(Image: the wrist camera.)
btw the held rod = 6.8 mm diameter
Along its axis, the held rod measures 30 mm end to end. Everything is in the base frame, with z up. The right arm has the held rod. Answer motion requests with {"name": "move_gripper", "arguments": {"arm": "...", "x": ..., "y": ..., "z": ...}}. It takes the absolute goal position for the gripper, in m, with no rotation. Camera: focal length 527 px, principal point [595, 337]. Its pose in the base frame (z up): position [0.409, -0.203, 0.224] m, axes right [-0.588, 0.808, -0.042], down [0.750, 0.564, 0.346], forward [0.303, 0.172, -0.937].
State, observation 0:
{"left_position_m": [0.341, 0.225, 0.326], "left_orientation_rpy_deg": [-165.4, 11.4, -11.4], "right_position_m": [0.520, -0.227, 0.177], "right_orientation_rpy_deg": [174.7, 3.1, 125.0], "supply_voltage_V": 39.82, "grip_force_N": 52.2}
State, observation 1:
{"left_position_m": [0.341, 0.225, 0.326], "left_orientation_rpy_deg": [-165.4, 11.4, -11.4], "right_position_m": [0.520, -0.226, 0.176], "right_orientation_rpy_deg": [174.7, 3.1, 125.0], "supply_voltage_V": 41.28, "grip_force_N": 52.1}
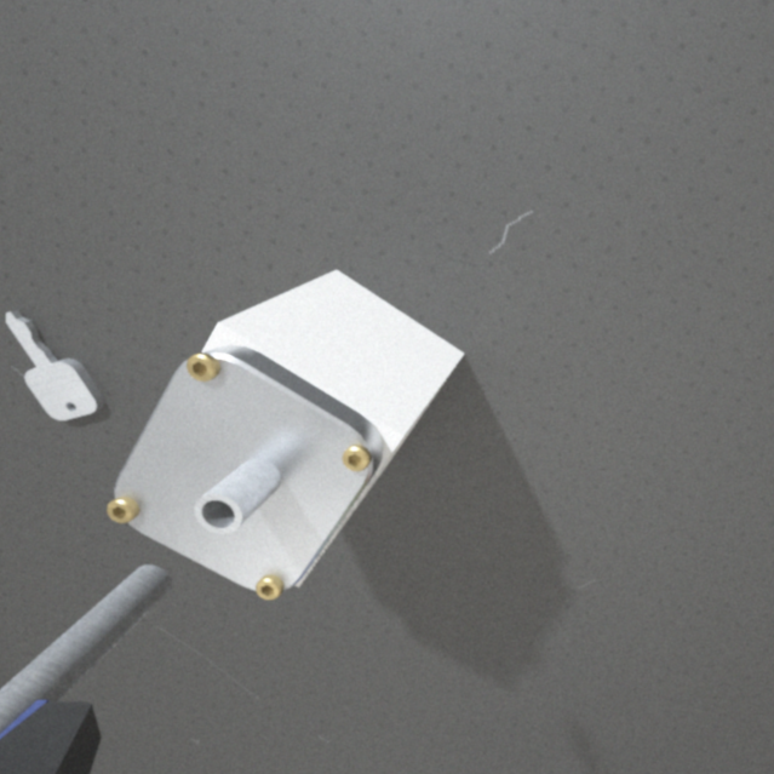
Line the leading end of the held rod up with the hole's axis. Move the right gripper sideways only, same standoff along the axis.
{"name": "move_gripper", "arguments": {"arm": "right", "x": 0.521, "y": -0.228, "z": 0.176}}
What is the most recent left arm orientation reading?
[-165.4, 11.4, -11.4]
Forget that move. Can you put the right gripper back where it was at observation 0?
{"name": "move_gripper", "arguments": {"arm": "right", "x": 0.520, "y": -0.227, "z": 0.177}}
